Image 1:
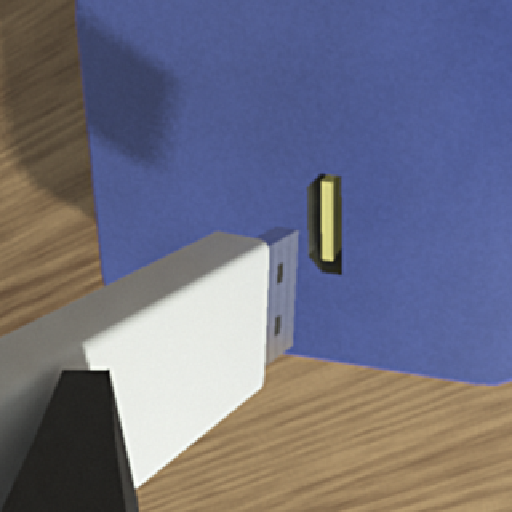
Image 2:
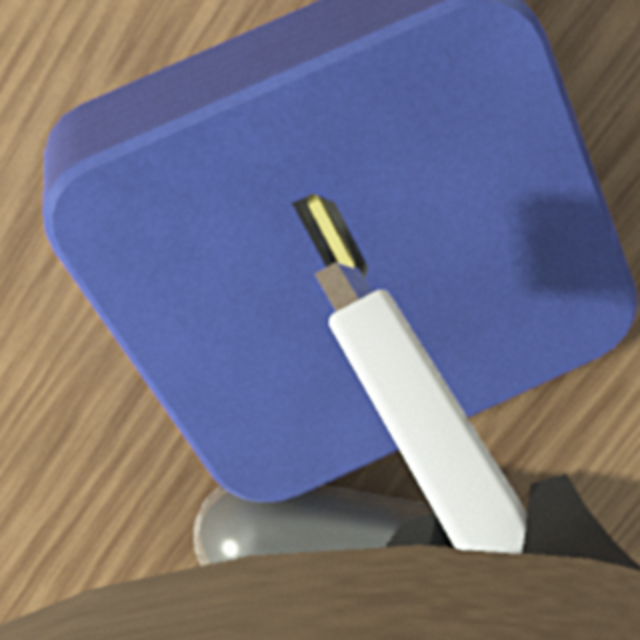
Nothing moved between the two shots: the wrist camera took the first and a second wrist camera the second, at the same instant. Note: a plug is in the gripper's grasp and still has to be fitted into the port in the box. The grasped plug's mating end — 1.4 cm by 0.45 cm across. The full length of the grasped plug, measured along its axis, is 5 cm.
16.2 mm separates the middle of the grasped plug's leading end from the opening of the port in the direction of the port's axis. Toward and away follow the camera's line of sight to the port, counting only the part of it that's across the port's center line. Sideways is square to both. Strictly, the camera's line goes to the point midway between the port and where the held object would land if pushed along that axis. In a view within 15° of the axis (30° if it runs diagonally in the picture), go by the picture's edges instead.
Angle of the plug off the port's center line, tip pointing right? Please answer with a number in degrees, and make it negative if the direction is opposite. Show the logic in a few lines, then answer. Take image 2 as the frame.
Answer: Tip at [356, 307]
30 mm back along its center line: [455, 474]
If it were straight, that would be at [406, 456]
The difference has a component of 42.0 px right
At about 10.2 px/mm, that's 42.0 / 10.2 = 4.1 mm
Its rear end leans asin(4.1 / 30) = 8° that way, so its tip points left
Answer: -8
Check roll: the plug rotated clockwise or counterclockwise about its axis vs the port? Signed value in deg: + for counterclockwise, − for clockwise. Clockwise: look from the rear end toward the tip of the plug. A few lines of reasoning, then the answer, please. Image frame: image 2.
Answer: Across its tip, its midline runs from [338, 316] to [373, 297]
Matched to the port, that would run from [338, 316] to [373, 297]
So it's rolled about 0°
Answer: 0
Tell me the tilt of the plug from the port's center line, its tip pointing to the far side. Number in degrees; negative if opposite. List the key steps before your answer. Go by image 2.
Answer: Tip at [356, 307]
30 mm back along its center line: [455, 474]
If it were straight, that would be at [406, 456]
The difference has a component of 36.2 px to the far side
At about 8.04 px/mm, that's 36.2 / 8.04 = 4.5 mm
Its rear end leans asin(4.5 / 30) = 9° that way, so its tip points to the near side
Answer: -9
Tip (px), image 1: [278, 284]
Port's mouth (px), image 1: [324, 224]
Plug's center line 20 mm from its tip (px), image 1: [182, 346]
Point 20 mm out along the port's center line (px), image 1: [266, 300]
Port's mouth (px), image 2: [334, 243]
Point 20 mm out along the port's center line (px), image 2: [361, 323]
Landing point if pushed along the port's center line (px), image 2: [334, 243]
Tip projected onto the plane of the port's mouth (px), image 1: [324, 224]
